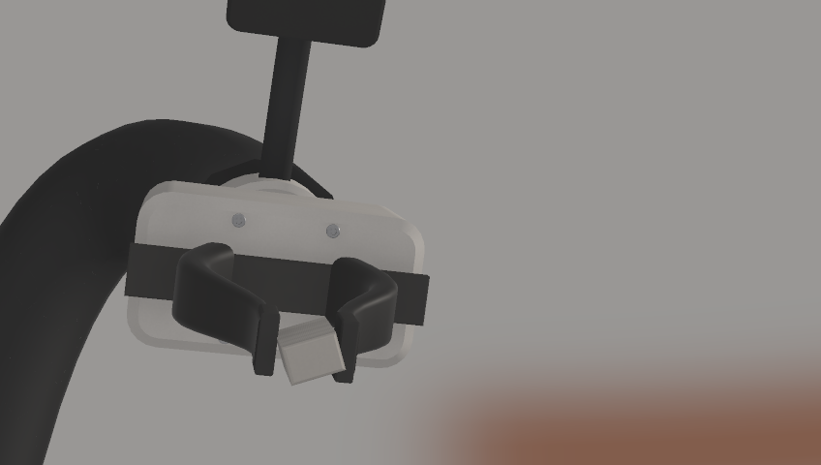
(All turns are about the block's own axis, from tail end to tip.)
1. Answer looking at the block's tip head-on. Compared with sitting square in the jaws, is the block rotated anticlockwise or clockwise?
Anticlockwise
